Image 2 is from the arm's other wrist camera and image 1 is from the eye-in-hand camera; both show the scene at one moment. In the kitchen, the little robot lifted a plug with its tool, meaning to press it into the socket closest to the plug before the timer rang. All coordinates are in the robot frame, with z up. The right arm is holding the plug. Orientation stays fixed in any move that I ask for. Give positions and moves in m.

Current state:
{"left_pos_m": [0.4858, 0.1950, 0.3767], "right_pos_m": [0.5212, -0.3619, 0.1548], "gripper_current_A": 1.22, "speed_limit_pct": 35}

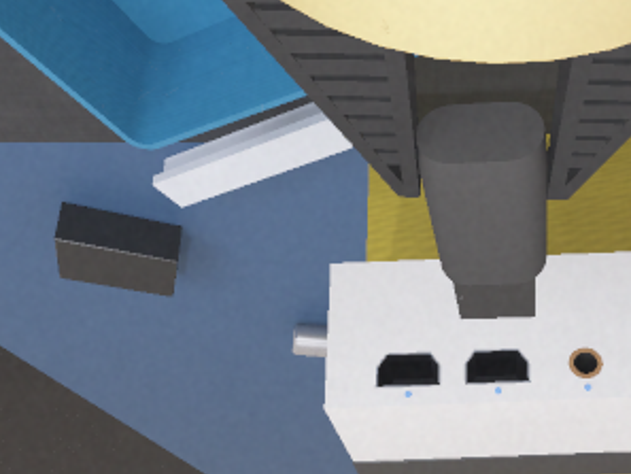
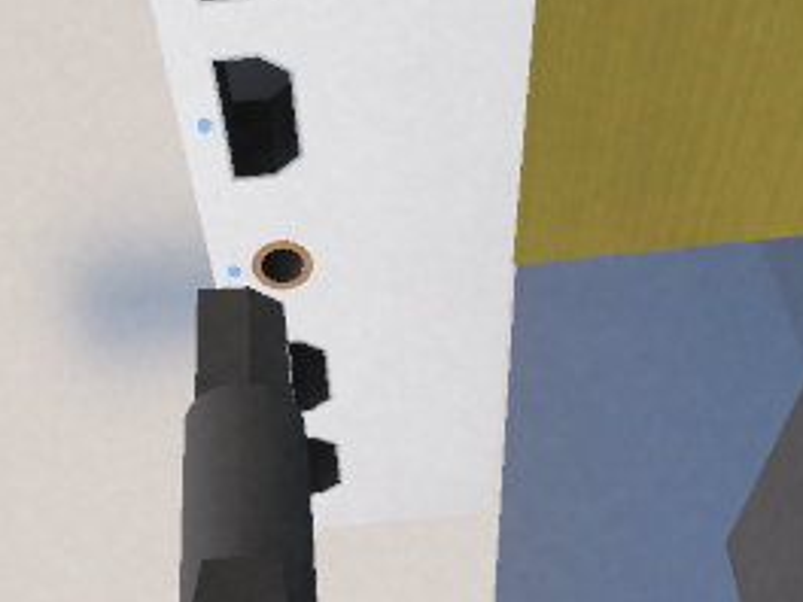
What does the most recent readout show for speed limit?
35%
